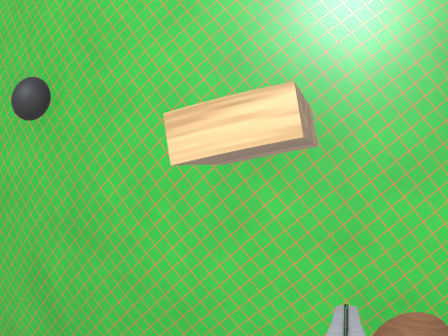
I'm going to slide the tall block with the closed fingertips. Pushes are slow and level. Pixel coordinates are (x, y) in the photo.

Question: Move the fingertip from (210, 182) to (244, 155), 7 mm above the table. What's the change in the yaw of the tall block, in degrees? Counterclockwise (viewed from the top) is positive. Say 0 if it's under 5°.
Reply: -10
